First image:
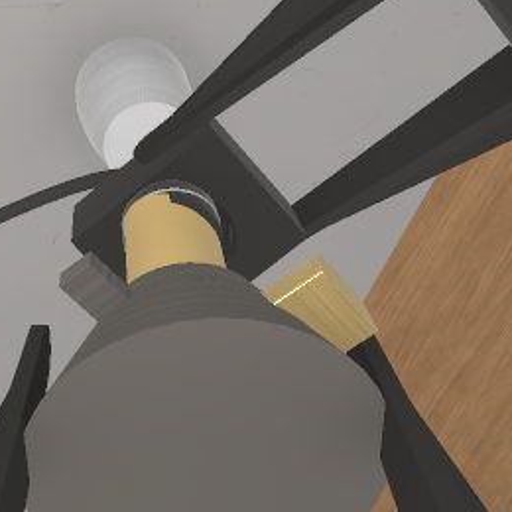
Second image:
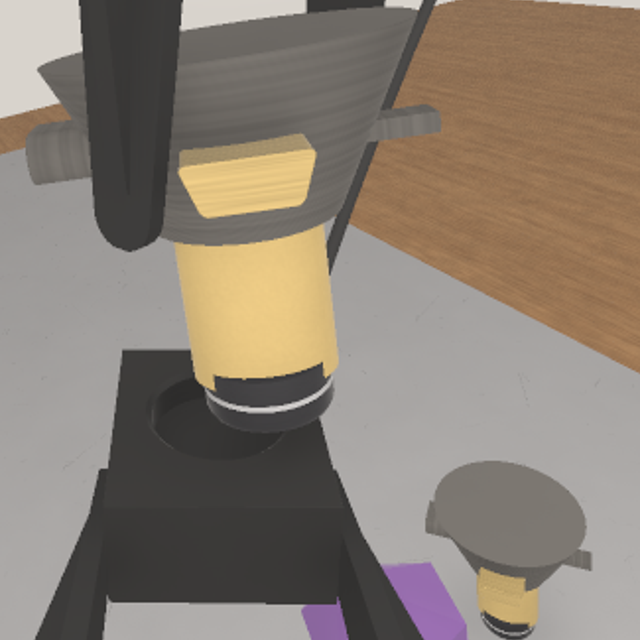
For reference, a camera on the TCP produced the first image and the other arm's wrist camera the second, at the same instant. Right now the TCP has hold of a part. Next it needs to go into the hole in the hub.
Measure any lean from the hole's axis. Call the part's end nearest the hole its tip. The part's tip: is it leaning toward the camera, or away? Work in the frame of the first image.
toward

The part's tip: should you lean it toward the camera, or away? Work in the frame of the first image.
away

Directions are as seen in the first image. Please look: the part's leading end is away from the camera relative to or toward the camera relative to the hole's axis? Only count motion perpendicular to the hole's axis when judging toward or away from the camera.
Toward

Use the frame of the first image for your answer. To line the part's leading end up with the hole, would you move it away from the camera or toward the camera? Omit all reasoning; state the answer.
Away
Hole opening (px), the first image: (182, 243)
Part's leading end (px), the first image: (169, 219)
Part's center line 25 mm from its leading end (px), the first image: (181, 295)
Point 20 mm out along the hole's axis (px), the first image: (192, 290)
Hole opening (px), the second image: (218, 409)
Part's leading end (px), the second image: (270, 397)
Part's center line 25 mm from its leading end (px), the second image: (252, 264)
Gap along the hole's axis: 4.7 mm
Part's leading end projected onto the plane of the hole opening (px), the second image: (269, 419)
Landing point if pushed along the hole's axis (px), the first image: (167, 210)
